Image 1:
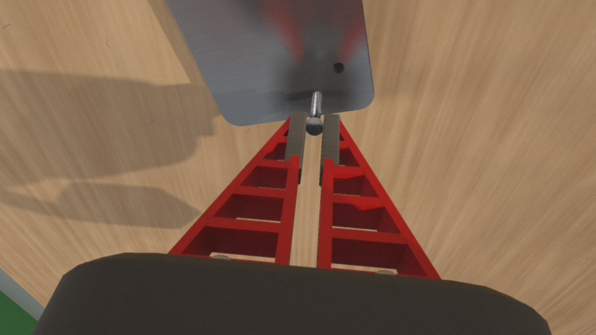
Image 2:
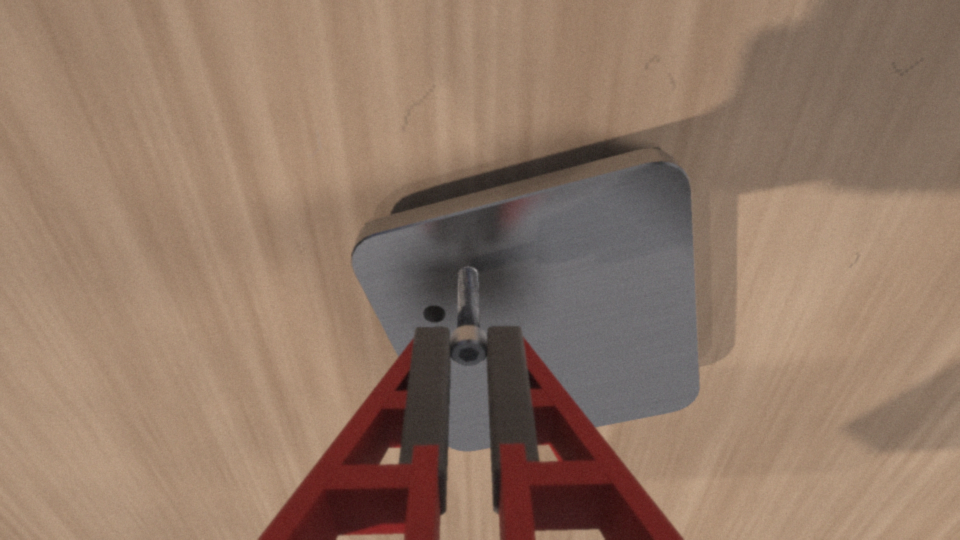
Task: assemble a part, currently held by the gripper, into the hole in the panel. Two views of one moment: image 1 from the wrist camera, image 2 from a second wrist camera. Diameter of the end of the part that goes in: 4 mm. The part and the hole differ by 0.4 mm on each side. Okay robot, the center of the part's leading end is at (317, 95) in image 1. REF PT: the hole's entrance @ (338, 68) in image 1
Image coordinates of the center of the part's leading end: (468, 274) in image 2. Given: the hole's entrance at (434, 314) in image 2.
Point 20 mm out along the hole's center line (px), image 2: (428, 384)
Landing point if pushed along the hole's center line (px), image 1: (317, 92)
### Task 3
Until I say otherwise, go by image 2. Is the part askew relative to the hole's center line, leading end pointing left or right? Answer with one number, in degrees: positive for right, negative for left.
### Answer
-0.1
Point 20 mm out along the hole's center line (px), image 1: (337, 99)
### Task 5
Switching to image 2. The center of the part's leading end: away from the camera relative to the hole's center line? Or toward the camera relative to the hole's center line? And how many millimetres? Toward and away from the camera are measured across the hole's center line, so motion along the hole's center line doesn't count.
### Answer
Toward, 12.5 mm
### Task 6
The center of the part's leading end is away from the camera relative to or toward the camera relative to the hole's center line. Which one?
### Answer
Toward
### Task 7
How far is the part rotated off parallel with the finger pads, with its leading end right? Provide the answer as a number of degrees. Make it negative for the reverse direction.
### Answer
0.0
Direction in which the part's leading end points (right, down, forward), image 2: [-0.03, -0.60, 0.80]
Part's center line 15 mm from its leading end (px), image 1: (315, 118)
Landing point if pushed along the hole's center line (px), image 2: (468, 267)
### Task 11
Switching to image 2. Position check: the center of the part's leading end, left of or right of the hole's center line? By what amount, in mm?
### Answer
Right, 6.6 mm
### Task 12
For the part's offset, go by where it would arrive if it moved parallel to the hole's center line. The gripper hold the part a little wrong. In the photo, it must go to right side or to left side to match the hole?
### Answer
Left side
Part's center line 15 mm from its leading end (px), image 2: (468, 325)
